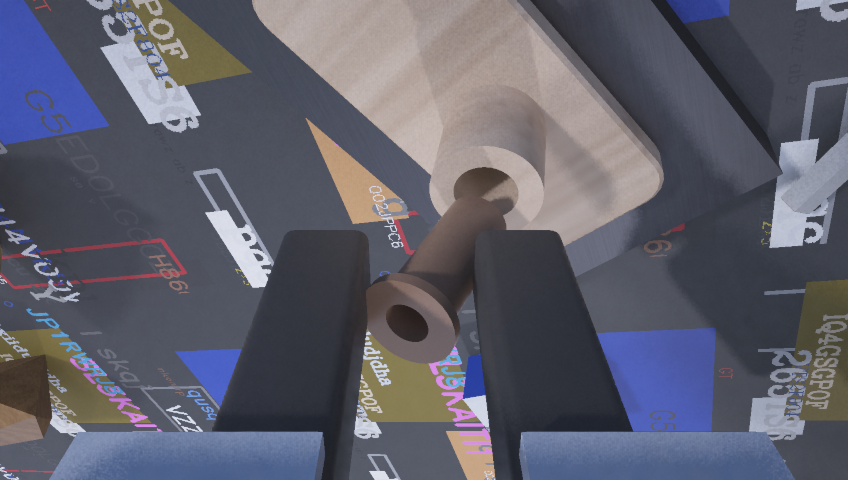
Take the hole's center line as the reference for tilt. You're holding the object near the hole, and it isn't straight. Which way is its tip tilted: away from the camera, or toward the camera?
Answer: away
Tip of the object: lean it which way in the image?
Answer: Left
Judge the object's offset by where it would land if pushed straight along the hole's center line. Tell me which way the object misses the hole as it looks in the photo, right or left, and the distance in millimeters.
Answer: Left, 0.9 millimeters
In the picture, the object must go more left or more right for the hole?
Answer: More right
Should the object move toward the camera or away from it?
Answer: toward
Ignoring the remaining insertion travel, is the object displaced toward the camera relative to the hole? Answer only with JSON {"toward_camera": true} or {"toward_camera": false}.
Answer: {"toward_camera": false}
